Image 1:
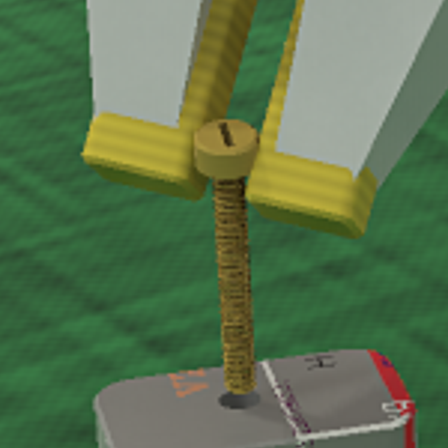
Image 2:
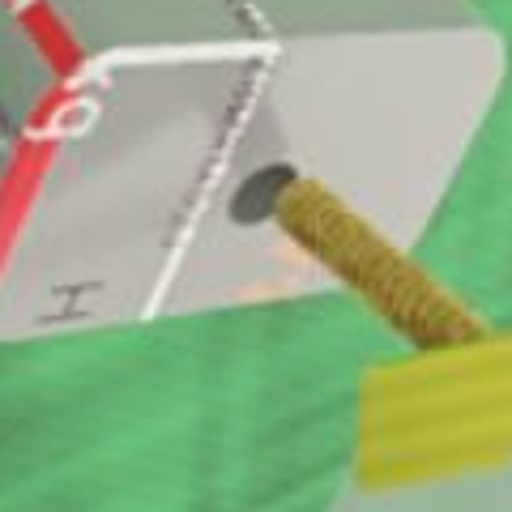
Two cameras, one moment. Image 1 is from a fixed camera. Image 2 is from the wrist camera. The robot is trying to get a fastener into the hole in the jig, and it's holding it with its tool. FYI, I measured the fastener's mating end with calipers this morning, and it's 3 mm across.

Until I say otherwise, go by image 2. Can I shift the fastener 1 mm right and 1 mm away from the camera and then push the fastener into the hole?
Not yet. That move goes the wrong way. Tilt the fastener's back end 8.7° left and 6.5° away from the camera, pivoting on its tip. Move the fastener 1 mm left and 1 mm away from the camera. Then slide it straight in.
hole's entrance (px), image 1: [240, 399]
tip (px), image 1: [240, 385]
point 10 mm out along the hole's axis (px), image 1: [232, 301]
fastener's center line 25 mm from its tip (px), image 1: [227, 158]
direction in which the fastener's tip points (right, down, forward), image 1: [-0.01, 0.78, 0.62]
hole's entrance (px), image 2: [263, 194]
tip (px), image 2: [296, 201]
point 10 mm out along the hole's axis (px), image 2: [372, 339]
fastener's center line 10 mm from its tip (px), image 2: [426, 314]
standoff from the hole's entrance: 2 mm
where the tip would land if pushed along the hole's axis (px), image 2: [274, 173]
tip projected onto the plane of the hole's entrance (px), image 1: [242, 405]
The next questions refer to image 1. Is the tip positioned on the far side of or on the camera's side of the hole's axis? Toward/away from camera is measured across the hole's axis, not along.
camera's side
